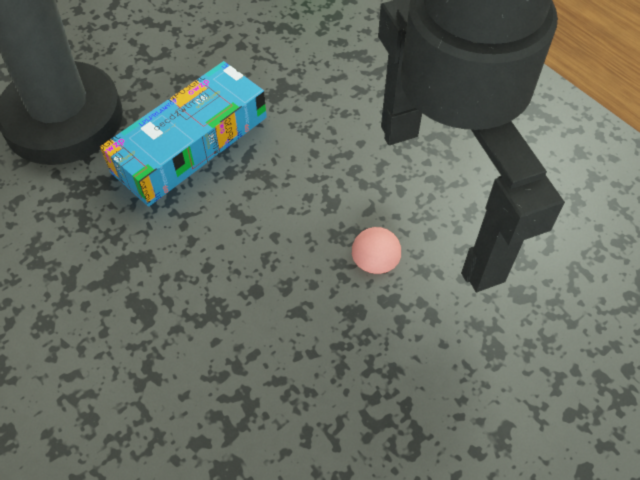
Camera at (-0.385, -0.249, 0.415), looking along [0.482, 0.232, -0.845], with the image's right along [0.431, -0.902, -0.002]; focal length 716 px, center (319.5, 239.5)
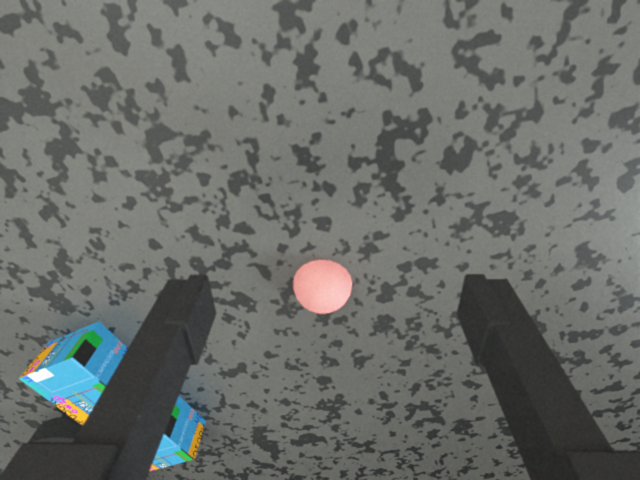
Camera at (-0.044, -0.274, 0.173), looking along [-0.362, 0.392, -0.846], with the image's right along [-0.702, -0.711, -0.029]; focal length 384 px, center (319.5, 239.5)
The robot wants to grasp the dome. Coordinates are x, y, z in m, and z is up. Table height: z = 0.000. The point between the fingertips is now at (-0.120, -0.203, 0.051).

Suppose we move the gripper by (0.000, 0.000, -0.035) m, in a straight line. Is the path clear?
Yes

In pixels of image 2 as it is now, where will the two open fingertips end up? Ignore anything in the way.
(231, 249) and (440, 247)

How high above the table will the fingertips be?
0.017 m

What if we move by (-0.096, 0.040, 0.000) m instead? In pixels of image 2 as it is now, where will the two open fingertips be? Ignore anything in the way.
(309, 431) and (497, 434)

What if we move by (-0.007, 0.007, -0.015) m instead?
(225, 289) and (447, 289)

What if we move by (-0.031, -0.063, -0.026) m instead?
(372, 220) and (611, 219)
